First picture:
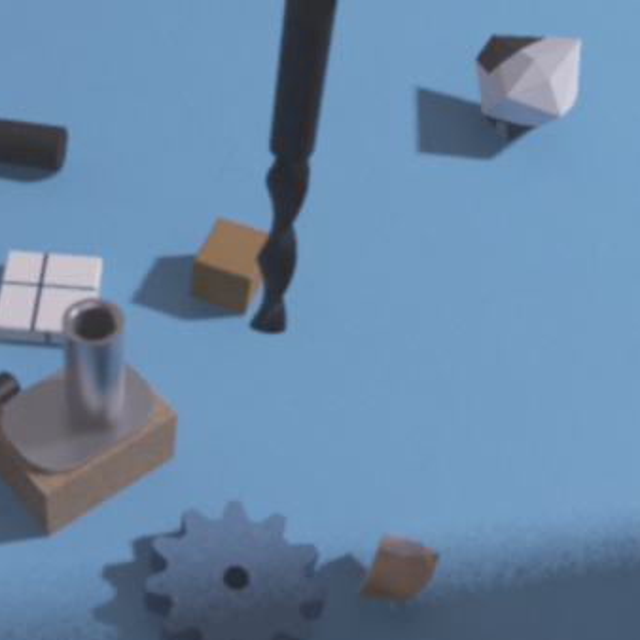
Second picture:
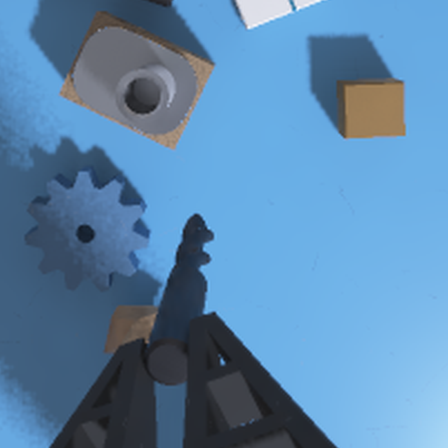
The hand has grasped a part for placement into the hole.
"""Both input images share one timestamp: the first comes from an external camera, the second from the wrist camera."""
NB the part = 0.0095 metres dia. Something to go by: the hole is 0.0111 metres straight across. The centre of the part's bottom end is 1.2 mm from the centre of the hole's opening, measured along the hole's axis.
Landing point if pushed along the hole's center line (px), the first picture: (266, 330)
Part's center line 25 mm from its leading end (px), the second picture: (195, 249)
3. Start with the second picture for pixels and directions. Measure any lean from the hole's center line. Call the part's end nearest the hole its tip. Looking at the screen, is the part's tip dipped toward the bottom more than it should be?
Yes
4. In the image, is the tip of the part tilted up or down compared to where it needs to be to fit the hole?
down
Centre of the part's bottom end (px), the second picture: (199, 227)
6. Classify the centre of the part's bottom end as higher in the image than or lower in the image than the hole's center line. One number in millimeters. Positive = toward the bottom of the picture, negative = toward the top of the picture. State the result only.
40
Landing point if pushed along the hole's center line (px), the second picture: (199, 226)
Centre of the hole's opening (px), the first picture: (93, 321)
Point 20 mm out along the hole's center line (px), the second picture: (134, 103)
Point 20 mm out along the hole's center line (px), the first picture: (92, 265)
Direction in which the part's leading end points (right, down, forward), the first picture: [0.05, 0.56, 0.83]
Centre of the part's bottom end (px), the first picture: (267, 327)
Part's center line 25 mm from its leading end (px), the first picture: (276, 256)
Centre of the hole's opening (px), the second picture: (142, 96)
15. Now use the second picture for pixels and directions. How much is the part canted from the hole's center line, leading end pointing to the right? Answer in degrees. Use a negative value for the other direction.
1
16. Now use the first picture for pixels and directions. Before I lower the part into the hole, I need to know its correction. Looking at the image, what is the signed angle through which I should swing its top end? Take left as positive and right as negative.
-2°
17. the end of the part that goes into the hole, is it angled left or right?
right
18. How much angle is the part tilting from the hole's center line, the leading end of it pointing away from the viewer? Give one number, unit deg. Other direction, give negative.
1
